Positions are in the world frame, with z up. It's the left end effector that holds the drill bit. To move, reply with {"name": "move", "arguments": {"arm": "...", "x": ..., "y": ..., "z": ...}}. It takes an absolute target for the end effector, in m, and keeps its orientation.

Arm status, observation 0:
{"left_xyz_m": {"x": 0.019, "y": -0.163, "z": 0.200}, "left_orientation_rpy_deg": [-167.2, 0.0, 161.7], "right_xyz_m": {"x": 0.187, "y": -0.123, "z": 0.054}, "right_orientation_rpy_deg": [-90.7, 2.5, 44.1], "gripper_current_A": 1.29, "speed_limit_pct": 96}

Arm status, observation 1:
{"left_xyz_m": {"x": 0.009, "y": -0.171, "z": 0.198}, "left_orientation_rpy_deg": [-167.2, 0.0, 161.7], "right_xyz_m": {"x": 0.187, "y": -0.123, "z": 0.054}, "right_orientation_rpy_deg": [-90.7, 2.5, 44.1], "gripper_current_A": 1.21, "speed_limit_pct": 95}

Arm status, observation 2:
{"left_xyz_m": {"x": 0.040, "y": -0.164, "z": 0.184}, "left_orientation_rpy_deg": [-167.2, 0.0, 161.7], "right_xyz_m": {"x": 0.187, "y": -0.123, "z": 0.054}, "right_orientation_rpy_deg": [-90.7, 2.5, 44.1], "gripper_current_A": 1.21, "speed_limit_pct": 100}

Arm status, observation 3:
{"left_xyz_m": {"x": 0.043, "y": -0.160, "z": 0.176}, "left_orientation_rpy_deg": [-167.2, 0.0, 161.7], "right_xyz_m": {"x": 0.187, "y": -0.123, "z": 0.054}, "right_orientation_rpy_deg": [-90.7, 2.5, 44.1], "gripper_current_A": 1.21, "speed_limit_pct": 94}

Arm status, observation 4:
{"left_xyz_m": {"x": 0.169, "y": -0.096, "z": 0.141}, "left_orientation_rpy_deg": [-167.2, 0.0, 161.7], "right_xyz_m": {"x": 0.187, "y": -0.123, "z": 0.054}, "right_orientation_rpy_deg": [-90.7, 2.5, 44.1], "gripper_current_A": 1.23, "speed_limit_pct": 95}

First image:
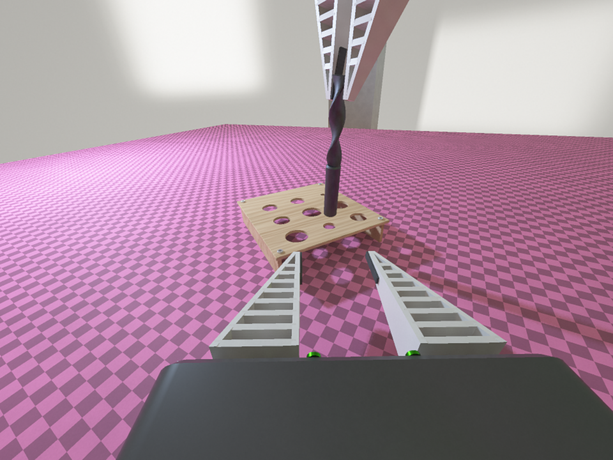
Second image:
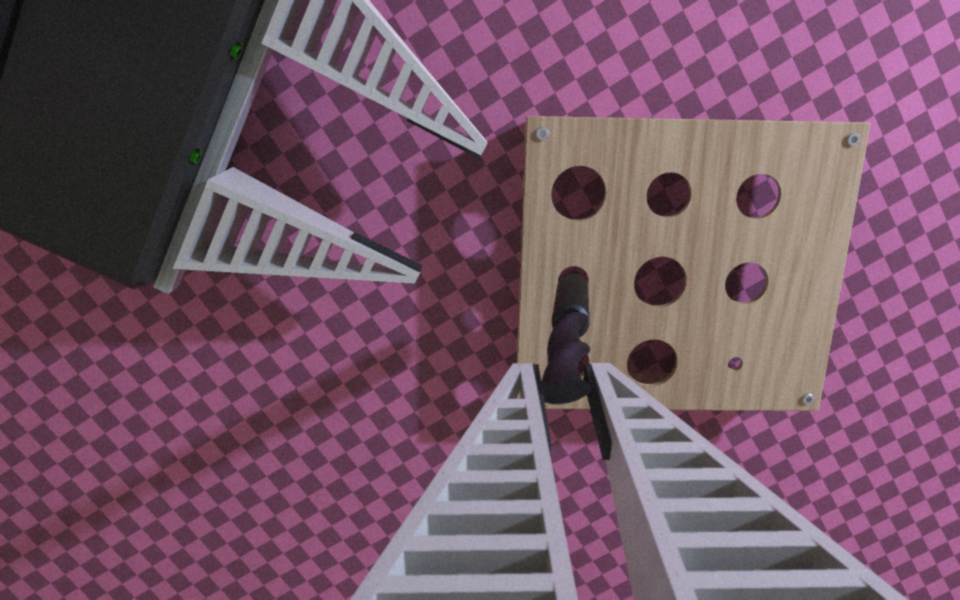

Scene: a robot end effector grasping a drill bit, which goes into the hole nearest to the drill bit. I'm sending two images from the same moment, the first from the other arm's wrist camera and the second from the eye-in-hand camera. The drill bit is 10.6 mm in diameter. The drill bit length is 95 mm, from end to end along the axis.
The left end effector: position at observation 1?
{"x": 0.009, "y": -0.171, "z": 0.198}
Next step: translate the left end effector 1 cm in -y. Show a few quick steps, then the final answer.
Now at {"x": 0.169, "y": -0.096, "z": 0.141}
Move by {"x": 0.000, "y": -0.010, "z": 0.000}
x: 0.169 + 0.000 = 0.169
y: -0.096 - 0.010 = -0.106
z: 0.141 + 0.000 = 0.141
Final answer: {"name": "move", "arguments": {"arm": "left", "x": 0.169, "y": -0.106, "z": 0.141}}
